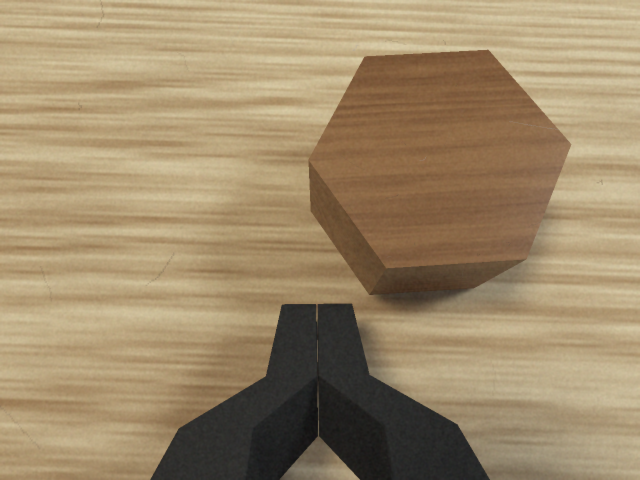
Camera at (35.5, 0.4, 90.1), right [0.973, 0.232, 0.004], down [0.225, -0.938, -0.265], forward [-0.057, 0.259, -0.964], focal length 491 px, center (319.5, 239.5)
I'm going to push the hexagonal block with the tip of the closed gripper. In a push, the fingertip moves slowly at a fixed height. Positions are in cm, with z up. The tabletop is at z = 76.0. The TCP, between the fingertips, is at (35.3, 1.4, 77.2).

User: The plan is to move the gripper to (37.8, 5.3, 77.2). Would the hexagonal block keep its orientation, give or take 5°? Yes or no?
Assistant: No

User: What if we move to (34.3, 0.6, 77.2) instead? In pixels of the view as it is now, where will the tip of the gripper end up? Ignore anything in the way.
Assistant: (273, 357)

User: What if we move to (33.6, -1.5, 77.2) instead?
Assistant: (223, 437)

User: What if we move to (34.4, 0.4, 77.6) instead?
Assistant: (274, 364)

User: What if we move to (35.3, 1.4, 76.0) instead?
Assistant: (317, 337)

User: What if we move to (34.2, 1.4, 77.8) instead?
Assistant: (275, 321)
